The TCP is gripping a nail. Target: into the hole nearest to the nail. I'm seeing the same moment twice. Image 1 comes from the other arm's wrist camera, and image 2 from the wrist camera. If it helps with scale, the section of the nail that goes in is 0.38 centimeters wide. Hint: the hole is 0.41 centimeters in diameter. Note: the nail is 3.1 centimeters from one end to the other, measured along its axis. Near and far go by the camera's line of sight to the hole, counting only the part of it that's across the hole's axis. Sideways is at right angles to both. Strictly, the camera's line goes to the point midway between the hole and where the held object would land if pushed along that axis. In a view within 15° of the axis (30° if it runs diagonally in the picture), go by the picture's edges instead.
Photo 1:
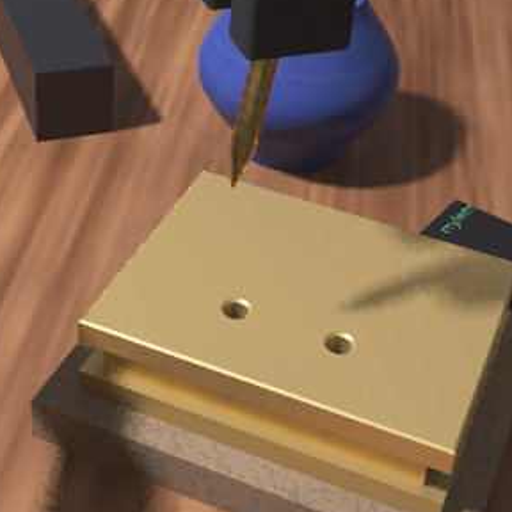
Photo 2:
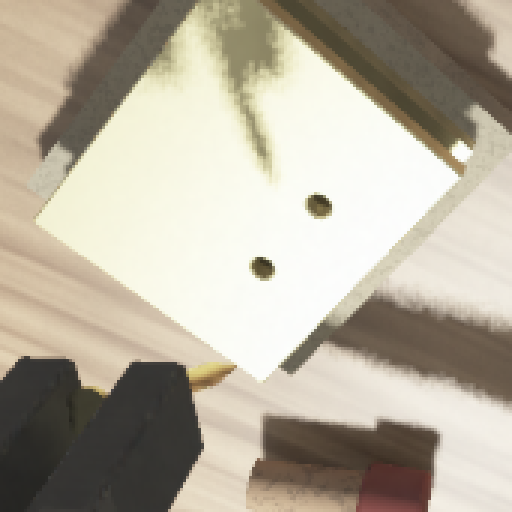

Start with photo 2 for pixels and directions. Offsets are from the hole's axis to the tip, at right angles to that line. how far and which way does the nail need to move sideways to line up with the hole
4.2 mm left
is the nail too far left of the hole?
no
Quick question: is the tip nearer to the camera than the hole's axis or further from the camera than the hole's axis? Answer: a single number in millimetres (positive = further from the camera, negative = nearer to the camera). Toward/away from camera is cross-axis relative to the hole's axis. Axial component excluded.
+1.5
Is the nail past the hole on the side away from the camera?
Yes
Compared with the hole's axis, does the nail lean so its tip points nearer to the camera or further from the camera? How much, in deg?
5 degrees further
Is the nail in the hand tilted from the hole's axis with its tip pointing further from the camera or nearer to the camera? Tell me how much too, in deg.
5 degrees further
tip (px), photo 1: (232, 187)
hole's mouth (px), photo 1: (236, 308)
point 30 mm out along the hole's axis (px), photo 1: (251, 150)
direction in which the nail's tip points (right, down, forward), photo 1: [-0.24, 0.96, 0.17]
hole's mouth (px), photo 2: (262, 269)
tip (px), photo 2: (235, 365)
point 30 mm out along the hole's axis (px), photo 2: (206, 360)
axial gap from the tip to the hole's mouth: 26.0 mm
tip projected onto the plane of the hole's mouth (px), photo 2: (280, 287)
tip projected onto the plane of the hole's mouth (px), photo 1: (221, 323)
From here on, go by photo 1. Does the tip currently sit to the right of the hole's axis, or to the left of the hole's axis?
left
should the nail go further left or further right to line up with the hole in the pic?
further right
